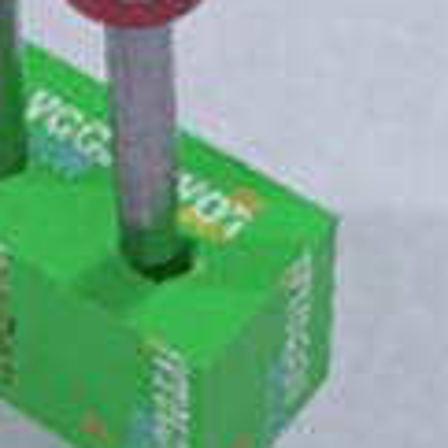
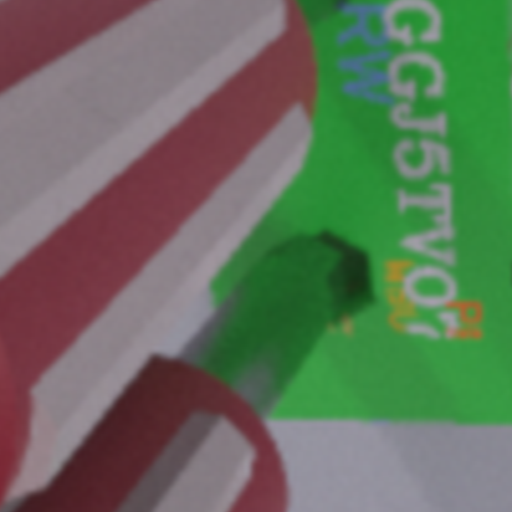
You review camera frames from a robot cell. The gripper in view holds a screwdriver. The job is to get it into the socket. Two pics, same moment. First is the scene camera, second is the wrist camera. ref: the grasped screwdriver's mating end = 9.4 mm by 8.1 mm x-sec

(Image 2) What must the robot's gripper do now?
Move the screwdriver 1.5 mm to the right and 1.3 mm toward the bottom of the picture. Then push it straight in.
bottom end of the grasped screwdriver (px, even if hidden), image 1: [149, 244]
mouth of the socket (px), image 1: [162, 253]
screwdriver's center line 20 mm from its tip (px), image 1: [145, 152]
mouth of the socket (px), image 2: [328, 277]
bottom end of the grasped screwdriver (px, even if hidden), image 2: [307, 274]
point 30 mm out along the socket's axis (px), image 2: [268, 375]
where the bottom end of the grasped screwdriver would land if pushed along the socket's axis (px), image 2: [312, 266]
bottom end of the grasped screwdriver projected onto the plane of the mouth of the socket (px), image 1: [149, 256]
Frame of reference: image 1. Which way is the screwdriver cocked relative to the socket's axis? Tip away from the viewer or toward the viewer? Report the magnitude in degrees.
0.0°
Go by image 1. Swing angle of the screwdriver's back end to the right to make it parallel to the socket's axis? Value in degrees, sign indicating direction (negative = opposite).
+1.3
